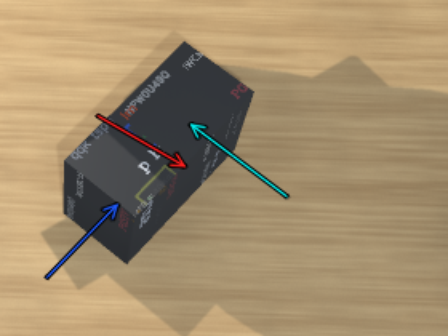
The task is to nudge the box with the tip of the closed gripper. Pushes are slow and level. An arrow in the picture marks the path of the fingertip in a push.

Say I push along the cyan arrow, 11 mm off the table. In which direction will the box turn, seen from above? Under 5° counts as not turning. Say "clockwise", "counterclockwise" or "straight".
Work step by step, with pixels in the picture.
The push goes from (286, 196) to (191, 124).
In the picture, it goes mostly left.
The center of mass is at (155, 154). Projected to the push's height, it's at (151, 172).
The push's line passes above the center of mass.
Pushing left, above the center of mass, turns it counterclockwise.
Answer: counterclockwise
